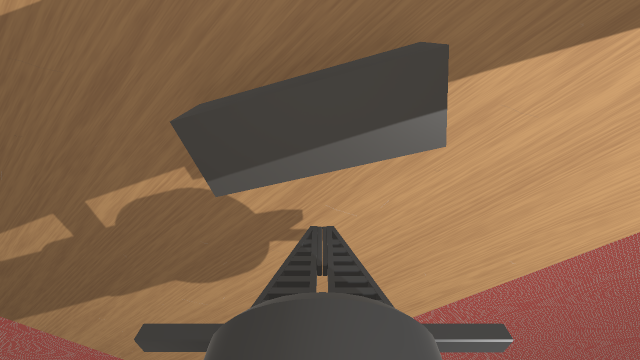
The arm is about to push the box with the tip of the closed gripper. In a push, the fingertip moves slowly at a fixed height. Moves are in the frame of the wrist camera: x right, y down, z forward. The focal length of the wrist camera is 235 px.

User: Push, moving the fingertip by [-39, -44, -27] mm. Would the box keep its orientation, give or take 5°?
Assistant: No.

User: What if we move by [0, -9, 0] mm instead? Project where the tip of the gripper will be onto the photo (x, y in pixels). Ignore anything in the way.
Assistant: [322, 216]

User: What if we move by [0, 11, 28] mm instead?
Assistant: [321, 239]

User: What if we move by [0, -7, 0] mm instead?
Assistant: [322, 219]

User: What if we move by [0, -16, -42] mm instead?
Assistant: [323, 214]
